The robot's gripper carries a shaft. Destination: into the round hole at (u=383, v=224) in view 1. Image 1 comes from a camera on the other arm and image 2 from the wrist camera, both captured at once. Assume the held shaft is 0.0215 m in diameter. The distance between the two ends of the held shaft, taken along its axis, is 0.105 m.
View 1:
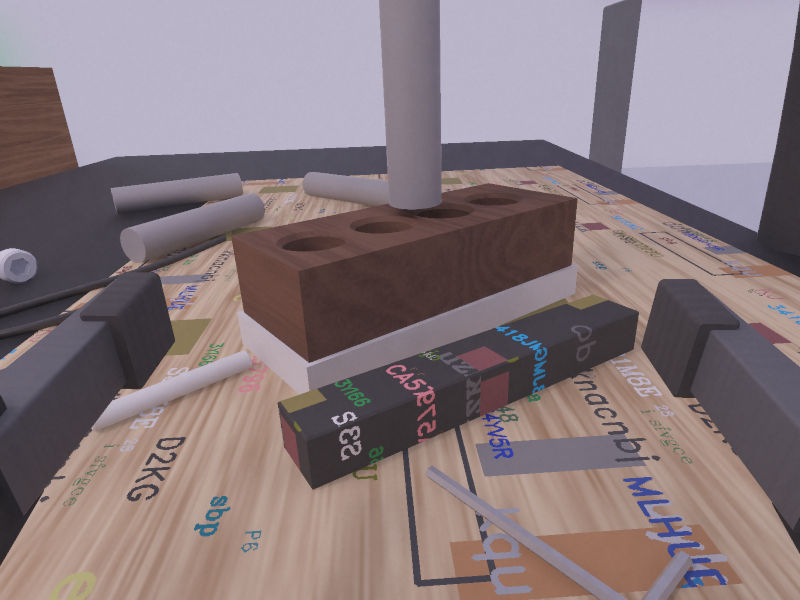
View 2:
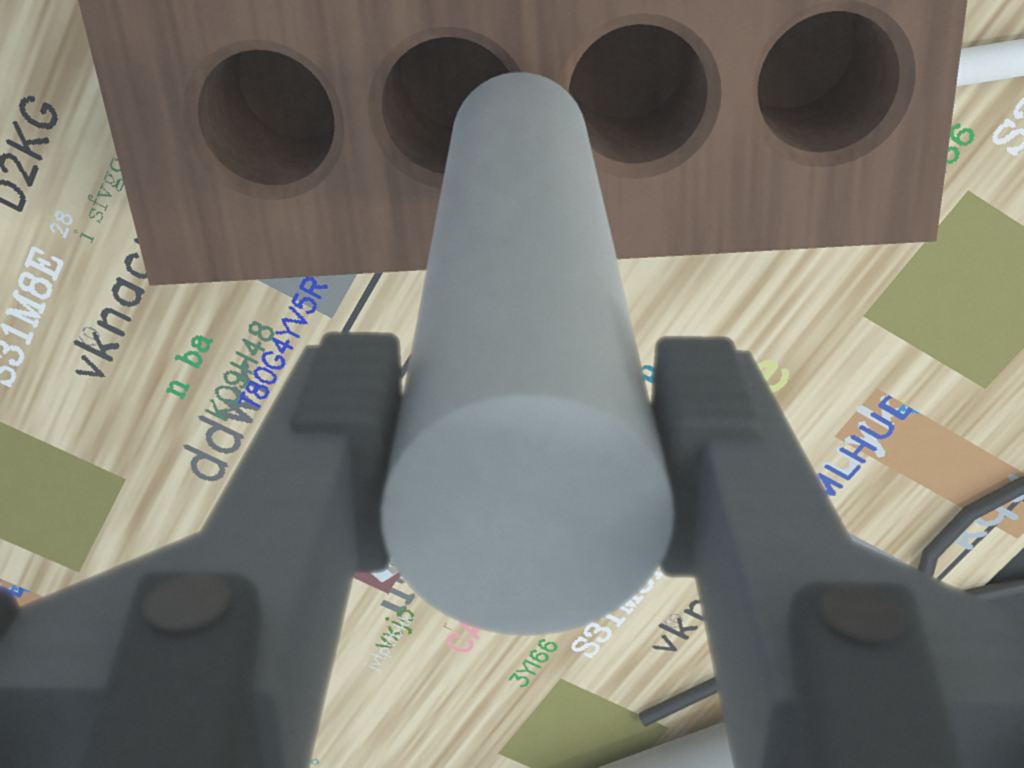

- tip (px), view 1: [415, 202]
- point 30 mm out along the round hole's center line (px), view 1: [379, 143]
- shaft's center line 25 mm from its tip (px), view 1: [413, 139]
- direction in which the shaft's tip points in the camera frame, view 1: [0.04, 0.91, 0.41]
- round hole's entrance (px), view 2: [638, 99]
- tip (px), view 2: [519, 140]
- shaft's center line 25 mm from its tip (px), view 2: [520, 188]
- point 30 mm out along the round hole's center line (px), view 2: [657, 155]
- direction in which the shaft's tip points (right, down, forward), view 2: [0.00, -0.47, 0.88]
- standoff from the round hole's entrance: 5 mm
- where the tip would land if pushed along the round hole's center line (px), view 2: [519, 132]
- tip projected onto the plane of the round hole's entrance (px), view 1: [415, 213]

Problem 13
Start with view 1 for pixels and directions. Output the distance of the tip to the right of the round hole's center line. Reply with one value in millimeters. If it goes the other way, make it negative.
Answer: 13

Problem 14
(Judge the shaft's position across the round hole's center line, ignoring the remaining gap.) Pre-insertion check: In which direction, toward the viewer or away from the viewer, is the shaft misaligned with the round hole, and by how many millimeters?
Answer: Away from the viewer, 15 mm

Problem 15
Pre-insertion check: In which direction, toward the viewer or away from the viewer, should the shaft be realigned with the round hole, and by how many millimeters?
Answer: Toward the viewer, 15 mm

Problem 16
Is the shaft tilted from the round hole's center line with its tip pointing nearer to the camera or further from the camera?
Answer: further

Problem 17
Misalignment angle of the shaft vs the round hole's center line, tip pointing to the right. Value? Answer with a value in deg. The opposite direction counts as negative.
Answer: 0

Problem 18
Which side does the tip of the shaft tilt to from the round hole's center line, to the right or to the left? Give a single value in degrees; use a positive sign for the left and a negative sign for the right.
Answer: 0

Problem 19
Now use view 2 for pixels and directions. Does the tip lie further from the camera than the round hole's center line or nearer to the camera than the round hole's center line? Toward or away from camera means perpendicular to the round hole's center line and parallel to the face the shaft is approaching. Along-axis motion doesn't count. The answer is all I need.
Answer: further

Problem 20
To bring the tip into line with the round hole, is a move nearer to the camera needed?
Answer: yes
